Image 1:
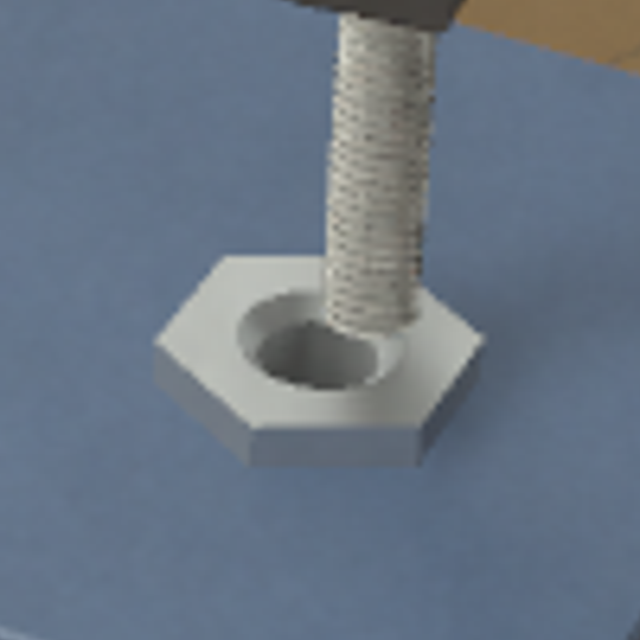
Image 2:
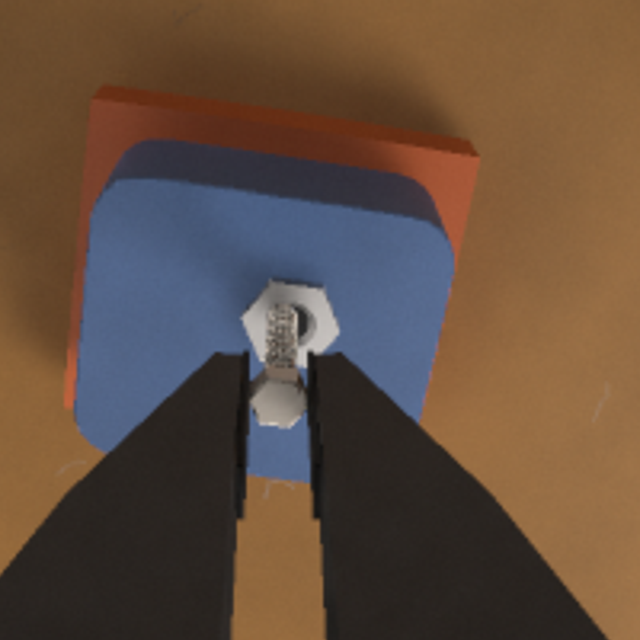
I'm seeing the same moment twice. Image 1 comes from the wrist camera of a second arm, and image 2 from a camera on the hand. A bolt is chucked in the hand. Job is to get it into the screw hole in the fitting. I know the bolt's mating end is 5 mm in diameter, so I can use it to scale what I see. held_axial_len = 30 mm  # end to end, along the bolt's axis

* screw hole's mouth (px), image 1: (319,339)
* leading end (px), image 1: (369,314)
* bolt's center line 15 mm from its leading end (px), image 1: (386,61)
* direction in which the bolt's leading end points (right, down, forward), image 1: [-0.01, 0.86, 0.51]
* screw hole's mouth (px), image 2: (290,325)
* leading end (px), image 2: (282,316)
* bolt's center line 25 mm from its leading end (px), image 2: (279,388)
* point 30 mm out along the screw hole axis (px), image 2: (290,409)
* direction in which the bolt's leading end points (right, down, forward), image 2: [0.03, -0.44, 0.90]
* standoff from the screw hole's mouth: 1.2 mm
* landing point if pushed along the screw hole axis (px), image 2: (283,313)
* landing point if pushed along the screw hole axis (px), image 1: (368,333)
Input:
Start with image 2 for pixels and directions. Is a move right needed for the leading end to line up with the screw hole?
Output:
yes
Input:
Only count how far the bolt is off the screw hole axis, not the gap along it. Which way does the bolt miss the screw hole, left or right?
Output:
left
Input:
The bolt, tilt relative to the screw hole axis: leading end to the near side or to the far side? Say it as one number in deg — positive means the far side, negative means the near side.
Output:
-1
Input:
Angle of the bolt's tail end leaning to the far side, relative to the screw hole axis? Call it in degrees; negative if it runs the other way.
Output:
1
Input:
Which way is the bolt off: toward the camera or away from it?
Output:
Toward the camera, 2.2 mm.
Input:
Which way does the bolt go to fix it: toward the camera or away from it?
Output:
Away from the camera, 2.2 mm.
